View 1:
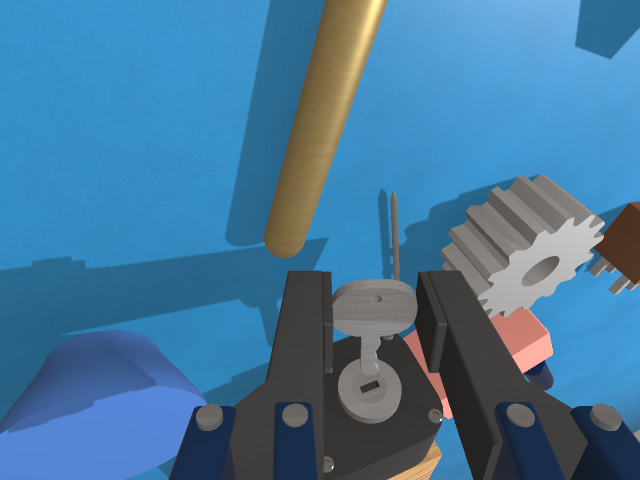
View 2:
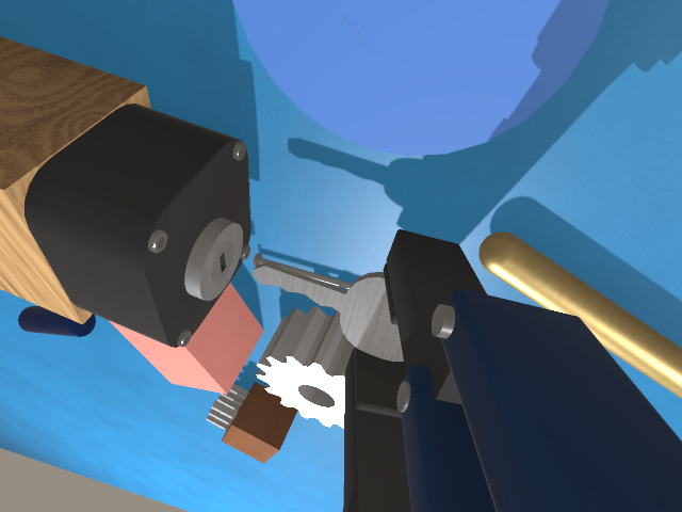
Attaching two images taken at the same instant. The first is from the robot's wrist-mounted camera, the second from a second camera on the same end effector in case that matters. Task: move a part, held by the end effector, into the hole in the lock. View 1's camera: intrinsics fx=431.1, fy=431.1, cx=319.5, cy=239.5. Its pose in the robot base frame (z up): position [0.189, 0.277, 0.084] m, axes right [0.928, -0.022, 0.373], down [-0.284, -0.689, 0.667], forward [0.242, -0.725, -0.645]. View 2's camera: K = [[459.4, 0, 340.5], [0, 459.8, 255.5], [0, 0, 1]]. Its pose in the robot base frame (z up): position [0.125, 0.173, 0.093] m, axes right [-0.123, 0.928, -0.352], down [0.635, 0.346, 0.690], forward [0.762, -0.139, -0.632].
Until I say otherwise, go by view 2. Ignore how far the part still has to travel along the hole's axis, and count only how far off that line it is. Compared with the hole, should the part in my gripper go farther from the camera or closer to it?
It should go closer to the camera.
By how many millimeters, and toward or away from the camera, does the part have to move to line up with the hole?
1 mm toward the camera.
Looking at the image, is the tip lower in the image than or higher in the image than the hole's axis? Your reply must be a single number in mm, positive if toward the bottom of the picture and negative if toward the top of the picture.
-1
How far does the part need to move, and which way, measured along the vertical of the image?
1 mm toward the bottom
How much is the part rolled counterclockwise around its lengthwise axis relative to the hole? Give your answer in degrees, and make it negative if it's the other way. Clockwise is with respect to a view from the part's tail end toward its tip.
-22
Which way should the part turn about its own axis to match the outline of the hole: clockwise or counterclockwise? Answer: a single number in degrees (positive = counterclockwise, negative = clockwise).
22
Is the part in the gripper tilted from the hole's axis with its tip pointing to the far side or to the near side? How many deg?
1° to the far side
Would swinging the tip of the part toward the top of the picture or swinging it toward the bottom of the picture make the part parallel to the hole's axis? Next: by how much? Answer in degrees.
2° up
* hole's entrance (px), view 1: (369,386)
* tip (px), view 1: (369,372)
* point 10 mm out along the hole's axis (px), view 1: (371,374)
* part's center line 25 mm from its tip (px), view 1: (371,334)
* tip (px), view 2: (254,270)
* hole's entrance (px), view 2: (223,262)
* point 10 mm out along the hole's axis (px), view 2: (255,274)
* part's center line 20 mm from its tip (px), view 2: (321,294)
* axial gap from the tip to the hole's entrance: 9 mm
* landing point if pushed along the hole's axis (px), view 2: (225,259)
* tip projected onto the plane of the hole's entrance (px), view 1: (368,383)
